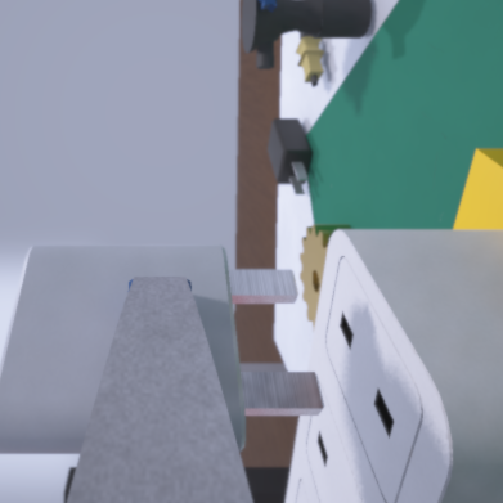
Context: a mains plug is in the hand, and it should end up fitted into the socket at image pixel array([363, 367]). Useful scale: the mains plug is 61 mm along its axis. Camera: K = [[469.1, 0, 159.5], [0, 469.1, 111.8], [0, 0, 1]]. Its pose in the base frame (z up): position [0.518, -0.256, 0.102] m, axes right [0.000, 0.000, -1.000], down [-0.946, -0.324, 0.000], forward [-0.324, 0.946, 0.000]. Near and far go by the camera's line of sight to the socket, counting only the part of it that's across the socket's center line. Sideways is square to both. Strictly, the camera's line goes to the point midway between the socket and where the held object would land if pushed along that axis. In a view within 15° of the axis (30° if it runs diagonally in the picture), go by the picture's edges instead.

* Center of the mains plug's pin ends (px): [306, 335]
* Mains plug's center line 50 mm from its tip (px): [69, 335]
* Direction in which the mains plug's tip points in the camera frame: [1.00, 0.00, 0.00]
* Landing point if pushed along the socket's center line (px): [389, 335]
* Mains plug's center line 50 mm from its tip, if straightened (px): [69, 335]
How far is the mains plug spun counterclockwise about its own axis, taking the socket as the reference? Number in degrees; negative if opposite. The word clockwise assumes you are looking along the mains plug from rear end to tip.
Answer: -19
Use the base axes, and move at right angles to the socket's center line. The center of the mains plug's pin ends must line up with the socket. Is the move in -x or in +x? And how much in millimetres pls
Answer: -x, 17.2 mm
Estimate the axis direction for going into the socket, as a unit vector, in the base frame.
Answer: [0.00, 0.00, -1.00]
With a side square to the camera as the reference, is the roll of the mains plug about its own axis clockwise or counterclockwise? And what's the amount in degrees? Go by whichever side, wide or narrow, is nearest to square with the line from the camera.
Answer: Counterclockwise, 23°
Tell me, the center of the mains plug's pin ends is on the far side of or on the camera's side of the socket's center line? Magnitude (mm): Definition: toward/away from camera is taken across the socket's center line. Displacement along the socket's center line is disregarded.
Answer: Camera's side, 17.8 mm
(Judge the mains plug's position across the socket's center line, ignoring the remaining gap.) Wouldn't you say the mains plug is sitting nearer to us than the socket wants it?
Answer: Yes
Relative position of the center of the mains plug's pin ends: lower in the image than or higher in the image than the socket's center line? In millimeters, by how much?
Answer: Higher, 6.4 mm
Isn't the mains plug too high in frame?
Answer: Yes
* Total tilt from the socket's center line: 0°
